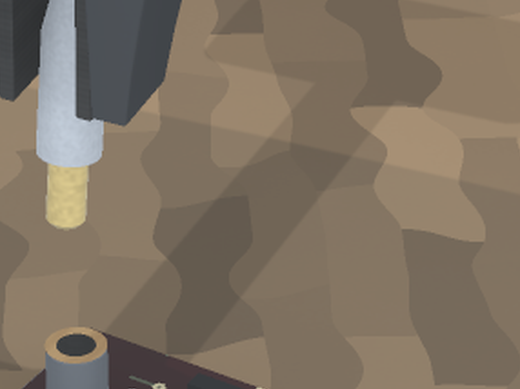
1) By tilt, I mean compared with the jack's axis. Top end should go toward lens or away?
toward

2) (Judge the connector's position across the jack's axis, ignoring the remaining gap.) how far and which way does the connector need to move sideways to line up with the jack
0.9 mm right

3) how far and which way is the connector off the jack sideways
0.9 mm left

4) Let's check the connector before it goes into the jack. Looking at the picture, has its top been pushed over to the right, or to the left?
Right
